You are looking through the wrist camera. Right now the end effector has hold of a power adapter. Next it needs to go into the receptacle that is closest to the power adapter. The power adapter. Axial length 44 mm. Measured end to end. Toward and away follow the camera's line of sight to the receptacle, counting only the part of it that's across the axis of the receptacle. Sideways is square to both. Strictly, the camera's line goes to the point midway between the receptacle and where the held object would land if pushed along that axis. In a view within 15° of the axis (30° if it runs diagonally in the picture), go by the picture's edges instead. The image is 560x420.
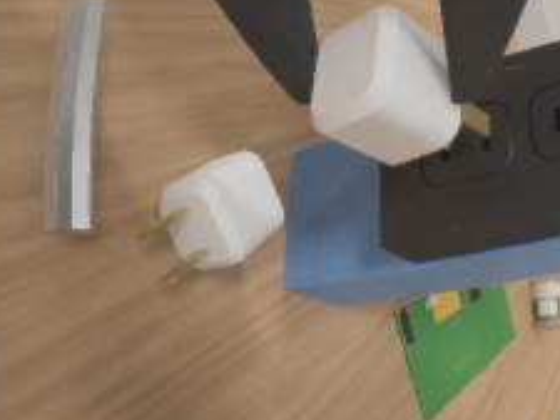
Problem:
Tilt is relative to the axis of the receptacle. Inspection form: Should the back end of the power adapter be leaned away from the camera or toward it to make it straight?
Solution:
The back end should be leaned 6.6° toward the camera.
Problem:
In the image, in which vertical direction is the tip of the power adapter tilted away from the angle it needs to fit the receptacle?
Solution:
Up
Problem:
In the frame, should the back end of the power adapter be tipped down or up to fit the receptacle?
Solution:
up
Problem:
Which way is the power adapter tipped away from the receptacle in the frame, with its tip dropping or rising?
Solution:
rising
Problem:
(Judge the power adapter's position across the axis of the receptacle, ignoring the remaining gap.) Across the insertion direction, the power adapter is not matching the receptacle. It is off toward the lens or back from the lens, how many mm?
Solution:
Toward the lens, 3.2 mm.
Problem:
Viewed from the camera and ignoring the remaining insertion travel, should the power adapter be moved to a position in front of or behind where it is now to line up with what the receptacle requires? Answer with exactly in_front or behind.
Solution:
behind
